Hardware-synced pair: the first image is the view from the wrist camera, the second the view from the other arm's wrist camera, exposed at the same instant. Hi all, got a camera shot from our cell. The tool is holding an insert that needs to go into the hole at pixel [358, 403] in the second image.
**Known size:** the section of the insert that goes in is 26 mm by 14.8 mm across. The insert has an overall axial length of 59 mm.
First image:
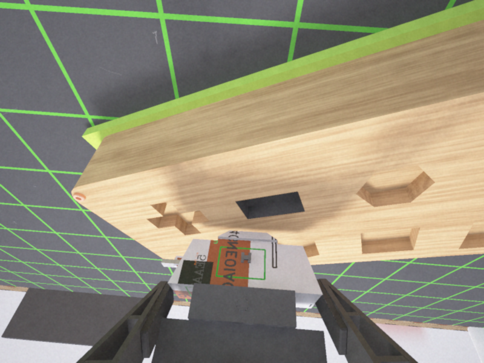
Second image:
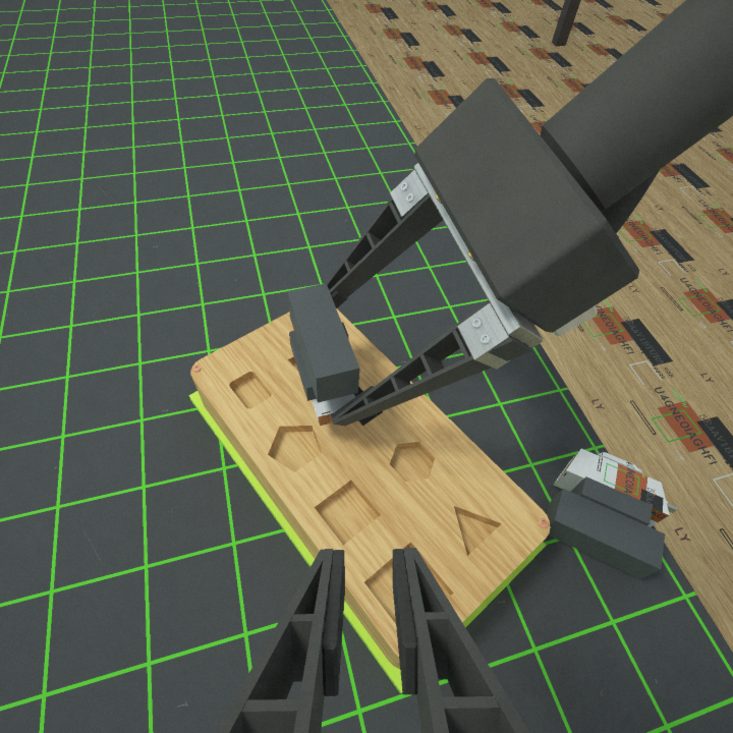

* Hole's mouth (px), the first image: (270, 206)
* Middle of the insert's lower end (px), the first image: (248, 236)
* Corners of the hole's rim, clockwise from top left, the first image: (235, 201), (297, 191), (305, 211), (247, 219)
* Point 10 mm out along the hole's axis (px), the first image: (270, 227)
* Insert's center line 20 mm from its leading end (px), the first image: (245, 279)
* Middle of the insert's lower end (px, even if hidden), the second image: (323, 394)
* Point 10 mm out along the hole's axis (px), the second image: (359, 394)
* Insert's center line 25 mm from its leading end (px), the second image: (322, 368)
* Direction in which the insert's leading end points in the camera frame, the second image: [-0.05, 0.59, 0.81]
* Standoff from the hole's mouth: 5.1 mm
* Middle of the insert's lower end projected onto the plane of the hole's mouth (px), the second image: (323, 398)
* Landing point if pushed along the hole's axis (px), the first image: (248, 226)
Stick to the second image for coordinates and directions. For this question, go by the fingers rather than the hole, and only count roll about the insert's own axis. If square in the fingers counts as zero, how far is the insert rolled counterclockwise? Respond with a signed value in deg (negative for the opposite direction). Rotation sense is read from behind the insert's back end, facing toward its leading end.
0
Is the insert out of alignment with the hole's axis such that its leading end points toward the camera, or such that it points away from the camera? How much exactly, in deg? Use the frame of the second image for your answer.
0°
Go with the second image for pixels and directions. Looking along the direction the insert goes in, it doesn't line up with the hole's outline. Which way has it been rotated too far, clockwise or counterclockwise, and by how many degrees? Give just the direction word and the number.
clockwise 21
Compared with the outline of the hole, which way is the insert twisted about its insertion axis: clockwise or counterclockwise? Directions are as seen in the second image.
It's twisted clockwise.
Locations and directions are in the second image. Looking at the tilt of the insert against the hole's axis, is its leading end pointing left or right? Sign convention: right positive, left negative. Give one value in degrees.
0
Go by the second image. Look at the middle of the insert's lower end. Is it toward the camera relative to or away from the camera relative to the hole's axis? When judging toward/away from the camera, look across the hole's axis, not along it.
Away
